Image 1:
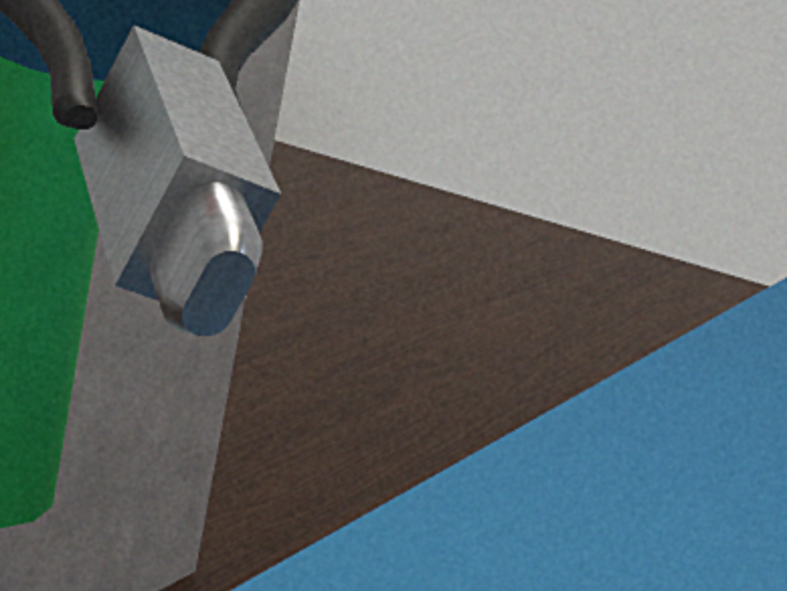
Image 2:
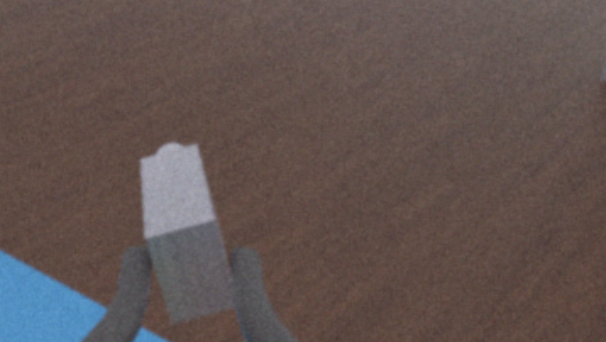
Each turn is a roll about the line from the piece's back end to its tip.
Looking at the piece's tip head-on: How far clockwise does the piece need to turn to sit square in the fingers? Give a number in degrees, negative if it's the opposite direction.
-15.5
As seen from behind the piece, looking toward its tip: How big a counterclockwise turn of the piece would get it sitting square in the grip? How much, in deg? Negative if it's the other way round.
-15.5
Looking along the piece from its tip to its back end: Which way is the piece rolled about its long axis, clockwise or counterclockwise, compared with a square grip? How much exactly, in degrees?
15.5° clockwise
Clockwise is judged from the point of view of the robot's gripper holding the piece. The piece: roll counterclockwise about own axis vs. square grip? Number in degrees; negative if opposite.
+15.5
